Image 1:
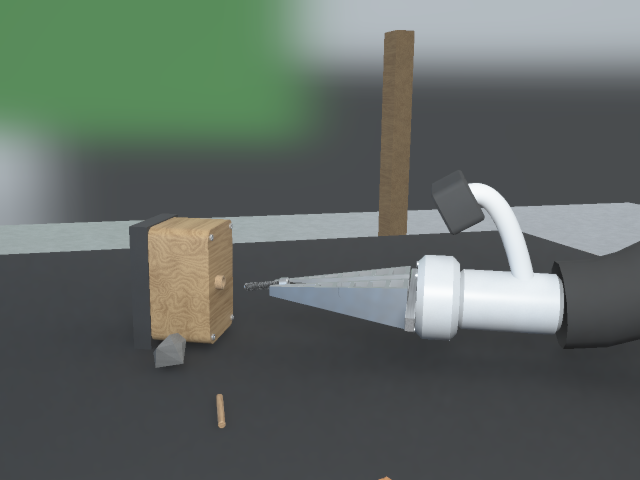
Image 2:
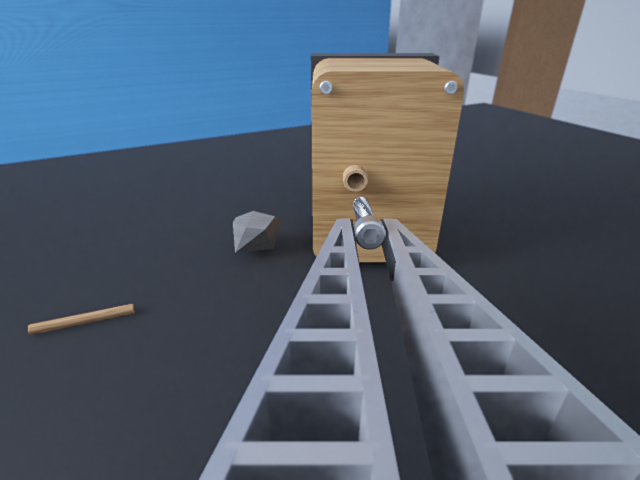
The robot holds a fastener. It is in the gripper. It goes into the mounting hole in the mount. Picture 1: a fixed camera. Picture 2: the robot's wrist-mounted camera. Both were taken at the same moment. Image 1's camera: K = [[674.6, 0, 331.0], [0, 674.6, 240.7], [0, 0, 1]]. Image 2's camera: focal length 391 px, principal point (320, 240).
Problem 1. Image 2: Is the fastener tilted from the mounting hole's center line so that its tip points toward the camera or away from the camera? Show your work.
Tip at (360, 204)
30 mm back along its center line: (369, 233)
If it were straight, that would be at (369, 245)
The difference has a component of 11.2 px toward the camera
At about 2.77 px/mm, that's 11.2 / 2.77 = 4.0 mm
Its rear end leans asin(4.0 / 30) = 8° that way, so its tip points away from the camera
Answer: Away

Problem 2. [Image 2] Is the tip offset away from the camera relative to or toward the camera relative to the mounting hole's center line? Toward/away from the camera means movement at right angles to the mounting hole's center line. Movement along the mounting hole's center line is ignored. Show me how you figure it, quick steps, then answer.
Image 2: tip at (360, 204), mounting hole at (355, 181)
Image 1: tip at (245, 287), mounting hole at (223, 282)
Let g be the gap along the axis, d the offset away from image 2's camera, and s the offset to the right in image 2
s ≈ 0.0 mm
In image 2 it looks 8.8 mm out along the axis: 0.38 g + 0.92 d = 8.8
In image 1 it looks 16.1 mm out along the axis: 0.96 g + 0.14 d + 0.25 s = 16.1
Solving: g = 16.4 mm, d = 2.8 mm
Answer: Away

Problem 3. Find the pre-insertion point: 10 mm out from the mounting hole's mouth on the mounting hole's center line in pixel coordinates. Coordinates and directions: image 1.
(236, 283)

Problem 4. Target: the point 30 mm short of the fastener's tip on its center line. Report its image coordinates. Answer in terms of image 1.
(285, 283)

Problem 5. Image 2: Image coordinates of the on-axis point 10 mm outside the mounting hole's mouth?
(357, 190)

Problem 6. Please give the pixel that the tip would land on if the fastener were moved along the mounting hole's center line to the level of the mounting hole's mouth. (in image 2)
(357, 187)

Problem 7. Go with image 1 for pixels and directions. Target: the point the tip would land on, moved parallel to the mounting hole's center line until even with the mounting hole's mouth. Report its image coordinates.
(223, 285)

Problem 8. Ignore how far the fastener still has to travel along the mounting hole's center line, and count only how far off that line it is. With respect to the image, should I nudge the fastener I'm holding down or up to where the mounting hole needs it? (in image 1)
up

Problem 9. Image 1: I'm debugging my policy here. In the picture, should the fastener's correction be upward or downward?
Upward

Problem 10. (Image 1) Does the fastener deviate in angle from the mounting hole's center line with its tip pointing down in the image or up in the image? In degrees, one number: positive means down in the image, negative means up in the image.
8

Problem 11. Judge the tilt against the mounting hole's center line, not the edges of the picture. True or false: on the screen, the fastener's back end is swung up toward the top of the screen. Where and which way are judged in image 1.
True

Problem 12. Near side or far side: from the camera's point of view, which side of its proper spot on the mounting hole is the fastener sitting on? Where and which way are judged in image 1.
Far side

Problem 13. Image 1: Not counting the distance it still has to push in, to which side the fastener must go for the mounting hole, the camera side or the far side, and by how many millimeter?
To the camera side, 1.4 mm.
